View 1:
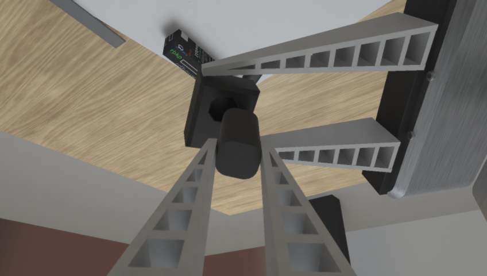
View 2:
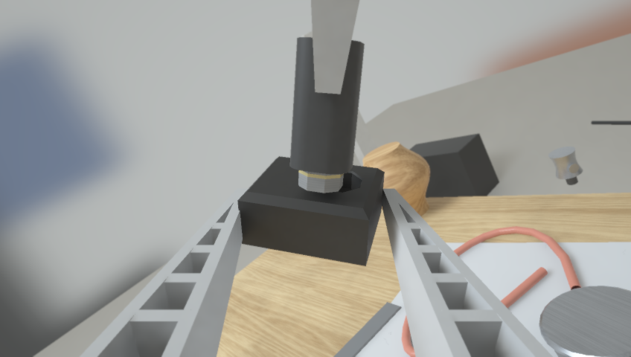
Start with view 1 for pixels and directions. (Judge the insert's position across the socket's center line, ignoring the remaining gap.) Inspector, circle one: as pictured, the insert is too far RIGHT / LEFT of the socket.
Right
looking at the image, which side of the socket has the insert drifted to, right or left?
right
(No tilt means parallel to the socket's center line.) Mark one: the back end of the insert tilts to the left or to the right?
left
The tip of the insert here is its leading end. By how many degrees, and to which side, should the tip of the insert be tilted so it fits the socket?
10° to the left
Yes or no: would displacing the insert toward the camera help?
Yes
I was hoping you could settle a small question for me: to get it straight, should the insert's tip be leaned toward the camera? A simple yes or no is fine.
Yes
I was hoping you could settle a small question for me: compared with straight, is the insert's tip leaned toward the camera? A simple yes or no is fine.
No
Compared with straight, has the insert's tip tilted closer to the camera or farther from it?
Farther from the camera.
